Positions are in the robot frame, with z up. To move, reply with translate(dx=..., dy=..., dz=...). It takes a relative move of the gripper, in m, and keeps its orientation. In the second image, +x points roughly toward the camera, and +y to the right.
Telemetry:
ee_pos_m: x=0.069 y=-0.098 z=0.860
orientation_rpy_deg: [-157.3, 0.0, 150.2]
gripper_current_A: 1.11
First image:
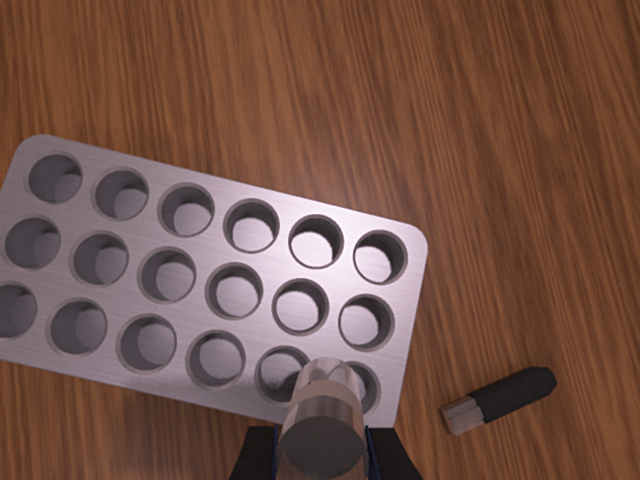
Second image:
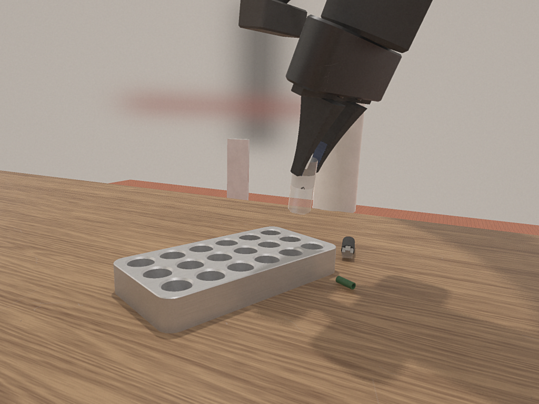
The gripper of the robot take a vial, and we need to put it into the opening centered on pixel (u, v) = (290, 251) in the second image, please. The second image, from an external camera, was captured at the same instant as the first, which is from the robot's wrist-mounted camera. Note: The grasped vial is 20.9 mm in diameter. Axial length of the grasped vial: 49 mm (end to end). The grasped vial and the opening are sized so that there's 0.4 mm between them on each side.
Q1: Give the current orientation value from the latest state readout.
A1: [-157.3, 0.0, 150.2]

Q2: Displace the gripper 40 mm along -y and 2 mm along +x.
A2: translate(dx=0.002, dy=-0.040, dz=0.000)
